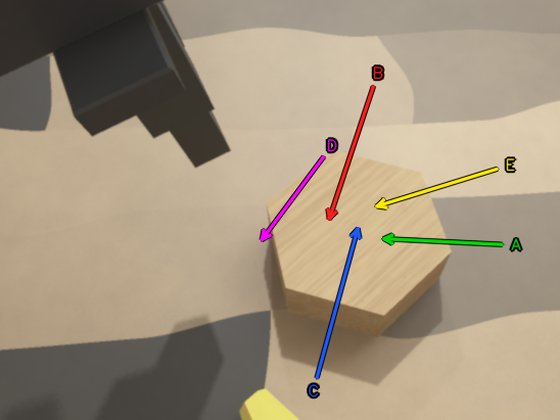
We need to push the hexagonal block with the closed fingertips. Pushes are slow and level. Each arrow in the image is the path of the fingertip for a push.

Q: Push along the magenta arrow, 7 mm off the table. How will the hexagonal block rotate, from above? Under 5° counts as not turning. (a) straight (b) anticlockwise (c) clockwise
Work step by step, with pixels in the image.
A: The push goes from (323, 157) to (262, 239).
In the image, it goes mostly down.
The center of mass is at (355, 241). Projected to the push's height, it's at (354, 246).
The push's line passes left of the center of mass.
Pushing down, left of the center of mass, turns it counterclockwise.
Answer: b
